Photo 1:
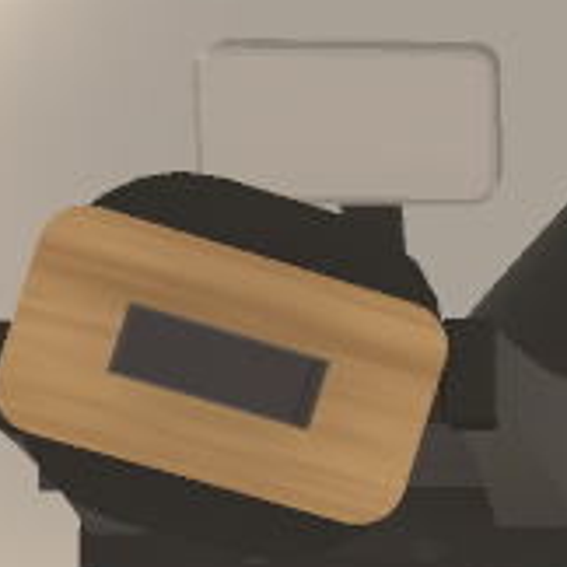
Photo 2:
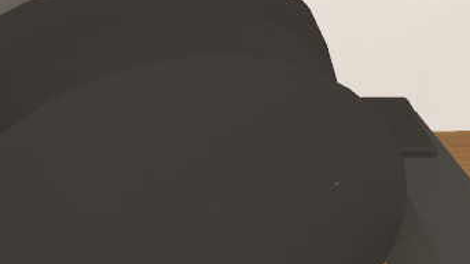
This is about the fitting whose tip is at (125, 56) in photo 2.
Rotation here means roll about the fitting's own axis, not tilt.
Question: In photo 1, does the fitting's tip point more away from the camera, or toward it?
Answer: Toward

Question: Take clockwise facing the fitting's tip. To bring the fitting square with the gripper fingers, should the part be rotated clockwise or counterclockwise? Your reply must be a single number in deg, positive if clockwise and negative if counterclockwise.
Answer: -18

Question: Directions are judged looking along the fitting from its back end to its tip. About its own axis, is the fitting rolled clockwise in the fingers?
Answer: No

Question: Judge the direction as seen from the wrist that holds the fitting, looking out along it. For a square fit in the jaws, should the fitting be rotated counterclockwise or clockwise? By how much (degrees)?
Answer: Clockwise, 18 degrees
